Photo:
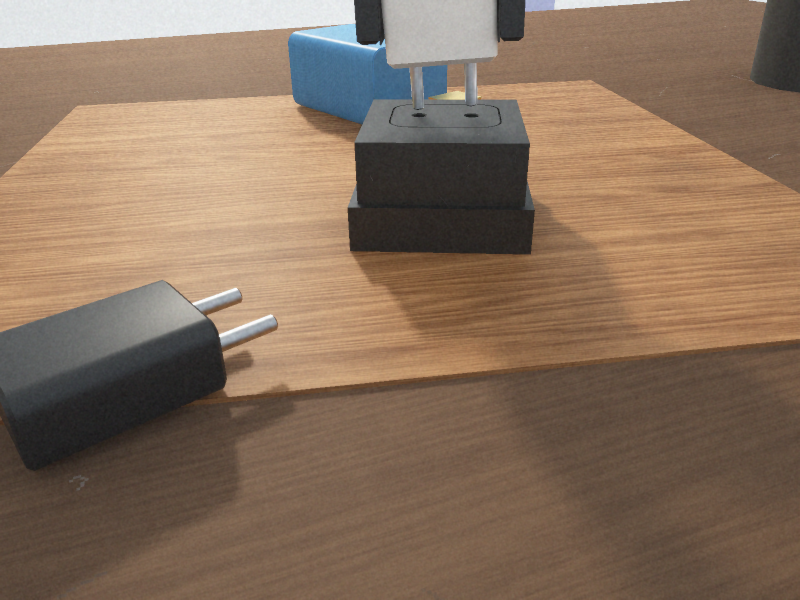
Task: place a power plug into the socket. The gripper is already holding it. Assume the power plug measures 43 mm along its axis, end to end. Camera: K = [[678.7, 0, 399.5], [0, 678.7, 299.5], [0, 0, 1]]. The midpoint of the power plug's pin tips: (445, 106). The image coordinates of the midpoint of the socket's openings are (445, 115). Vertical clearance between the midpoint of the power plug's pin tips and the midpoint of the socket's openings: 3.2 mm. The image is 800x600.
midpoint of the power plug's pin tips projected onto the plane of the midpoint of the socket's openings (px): (444, 115)
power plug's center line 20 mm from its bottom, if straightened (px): (446, 48)
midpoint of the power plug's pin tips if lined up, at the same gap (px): (445, 106)

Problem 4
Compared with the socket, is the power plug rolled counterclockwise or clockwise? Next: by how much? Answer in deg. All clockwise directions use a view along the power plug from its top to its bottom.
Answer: 0°
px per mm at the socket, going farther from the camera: 0.7
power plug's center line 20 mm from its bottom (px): (441, 49)
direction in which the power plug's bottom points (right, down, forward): [0.09, 0.83, 0.55]

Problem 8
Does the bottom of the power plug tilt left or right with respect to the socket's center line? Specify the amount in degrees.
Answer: 4° right

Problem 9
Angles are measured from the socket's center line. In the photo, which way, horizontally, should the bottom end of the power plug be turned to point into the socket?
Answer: Left

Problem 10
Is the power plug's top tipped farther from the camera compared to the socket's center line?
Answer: no

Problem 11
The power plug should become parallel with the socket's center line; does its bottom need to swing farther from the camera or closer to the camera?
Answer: closer
